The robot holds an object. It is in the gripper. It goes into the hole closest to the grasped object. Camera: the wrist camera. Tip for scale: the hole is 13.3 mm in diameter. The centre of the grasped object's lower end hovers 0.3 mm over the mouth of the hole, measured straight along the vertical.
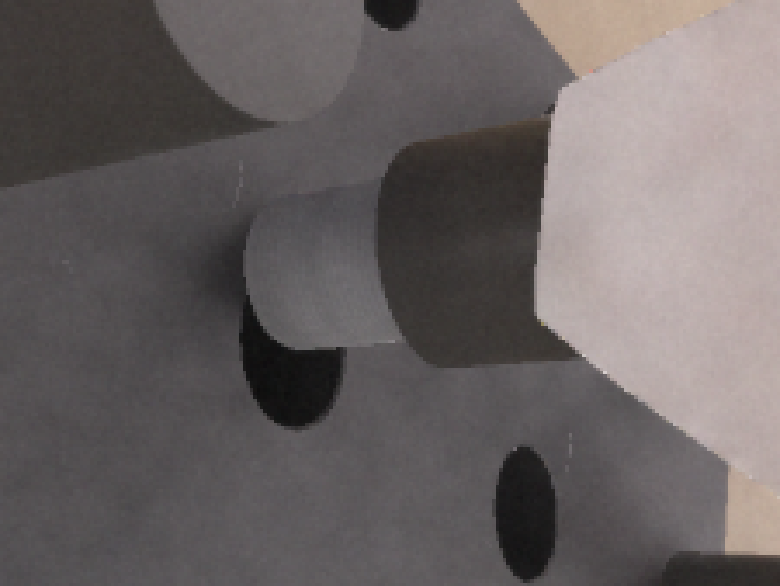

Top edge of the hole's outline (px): (286, 263)
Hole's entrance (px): (295, 344)
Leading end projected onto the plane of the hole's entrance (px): (287, 273)
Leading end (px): (290, 273)
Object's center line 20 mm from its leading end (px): (511, 243)

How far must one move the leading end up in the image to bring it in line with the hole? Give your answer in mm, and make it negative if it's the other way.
-5.8

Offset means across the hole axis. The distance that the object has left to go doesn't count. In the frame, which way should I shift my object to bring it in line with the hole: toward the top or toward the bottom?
bottom
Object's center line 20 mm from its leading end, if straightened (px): (508, 244)
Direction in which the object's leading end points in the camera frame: [-0.79, 0.14, 0.59]
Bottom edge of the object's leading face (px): (299, 346)
